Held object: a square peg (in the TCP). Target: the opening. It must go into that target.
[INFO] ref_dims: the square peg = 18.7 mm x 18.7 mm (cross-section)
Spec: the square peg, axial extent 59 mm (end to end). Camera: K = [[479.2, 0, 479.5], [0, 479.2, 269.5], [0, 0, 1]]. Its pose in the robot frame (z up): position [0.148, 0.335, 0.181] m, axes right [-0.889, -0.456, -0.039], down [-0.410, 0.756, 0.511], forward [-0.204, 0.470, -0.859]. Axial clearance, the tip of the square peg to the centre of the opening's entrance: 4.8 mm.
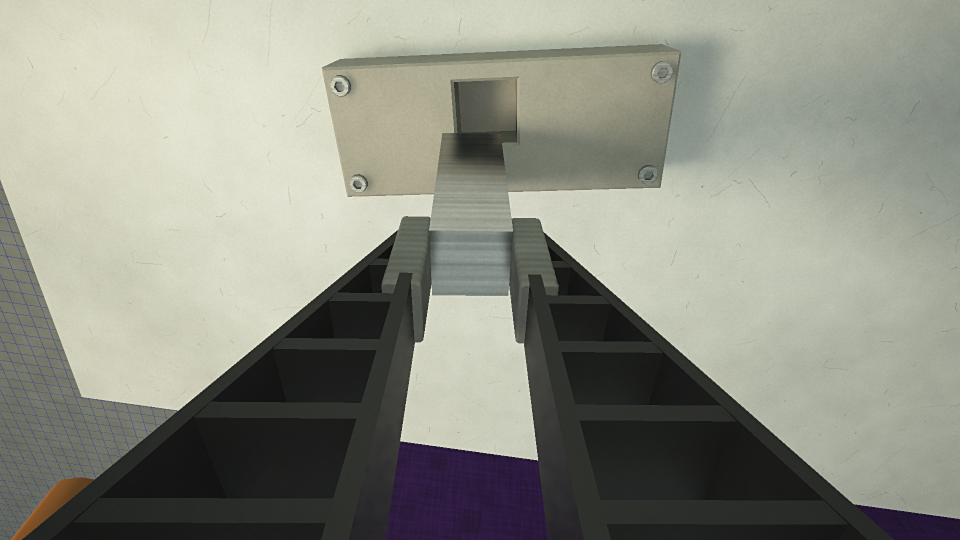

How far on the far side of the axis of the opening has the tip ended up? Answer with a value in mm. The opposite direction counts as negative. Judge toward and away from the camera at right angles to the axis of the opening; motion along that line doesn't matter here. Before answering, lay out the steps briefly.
Tip at (471, 160), opening at (486, 113)
Gap along the axis ≈ 4.8 mm
Pushed straight in, it lands at (472, 156)
Its miss has a component of 44.5 px further from the camera
Scale that way ≈ 3.0 px/mm
Offset = 44.5 / 3.0 = 14.8 mm
So: 14.8

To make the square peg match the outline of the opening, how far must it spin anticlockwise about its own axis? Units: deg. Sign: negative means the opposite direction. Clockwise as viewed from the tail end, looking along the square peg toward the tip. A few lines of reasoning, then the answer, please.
Across its tip, its midline runs from (443, 160) to (499, 161)
Matched to the opening, that would run from (443, 162) to (499, 159)
So it's rolled about 4° clockwise
So: 4

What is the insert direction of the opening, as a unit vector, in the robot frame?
[0.00, 0.00, -1.00]

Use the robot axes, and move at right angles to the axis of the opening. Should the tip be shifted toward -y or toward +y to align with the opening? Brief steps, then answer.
Move to the right ≈ 2.6 mm, along [-0.95, -0.32, 0.00]
Move further from the camera ≈ -14.8 mm, along [-0.32, 0.95, 0.00]
y: 2.6 × -0.32 + -14.8 × 0.95 = -14.9 mm
So: -y

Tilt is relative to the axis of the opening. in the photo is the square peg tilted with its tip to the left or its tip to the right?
left

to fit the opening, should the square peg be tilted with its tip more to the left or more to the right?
right

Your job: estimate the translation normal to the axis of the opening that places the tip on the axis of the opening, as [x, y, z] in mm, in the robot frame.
[2.3, -14.9, 0.0]

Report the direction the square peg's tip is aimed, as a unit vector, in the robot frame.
[0.09, -0.07, -0.99]

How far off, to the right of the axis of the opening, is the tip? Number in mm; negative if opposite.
-2.6

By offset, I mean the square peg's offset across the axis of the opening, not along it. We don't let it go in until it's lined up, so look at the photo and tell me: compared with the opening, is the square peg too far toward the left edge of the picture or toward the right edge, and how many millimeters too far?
Toward the left edge, 2.6 mm

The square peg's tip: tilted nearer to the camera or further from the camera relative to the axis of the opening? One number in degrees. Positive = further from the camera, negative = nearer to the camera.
-5

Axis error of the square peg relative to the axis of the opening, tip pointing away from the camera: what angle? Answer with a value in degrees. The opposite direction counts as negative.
-5

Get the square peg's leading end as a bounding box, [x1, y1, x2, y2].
[442, 132, 500, 186]

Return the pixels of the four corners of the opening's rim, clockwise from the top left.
(453, 82), (516, 79), (517, 143), (457, 145)

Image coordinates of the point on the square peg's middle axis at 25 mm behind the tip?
(471, 196)

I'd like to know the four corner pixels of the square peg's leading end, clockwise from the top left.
(442, 132), (500, 133), (498, 186), (443, 185)

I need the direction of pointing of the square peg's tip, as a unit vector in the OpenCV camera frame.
[-0.01, -0.60, 0.80]

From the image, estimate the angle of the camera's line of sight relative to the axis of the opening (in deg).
13 degrees

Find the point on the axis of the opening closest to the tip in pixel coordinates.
(485, 117)

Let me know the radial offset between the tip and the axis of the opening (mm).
15.0 mm
